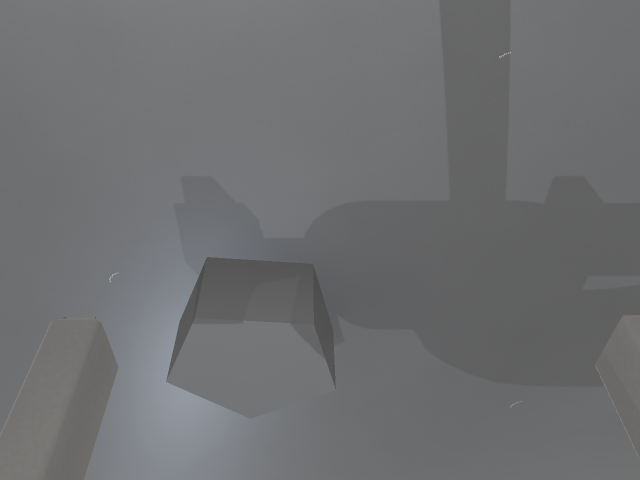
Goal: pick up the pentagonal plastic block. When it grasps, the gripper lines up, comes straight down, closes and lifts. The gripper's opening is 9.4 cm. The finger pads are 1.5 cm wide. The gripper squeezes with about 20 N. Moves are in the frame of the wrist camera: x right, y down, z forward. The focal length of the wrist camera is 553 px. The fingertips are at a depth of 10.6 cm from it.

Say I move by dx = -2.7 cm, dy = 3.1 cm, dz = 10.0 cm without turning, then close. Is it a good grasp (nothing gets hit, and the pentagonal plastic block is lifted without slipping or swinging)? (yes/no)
no
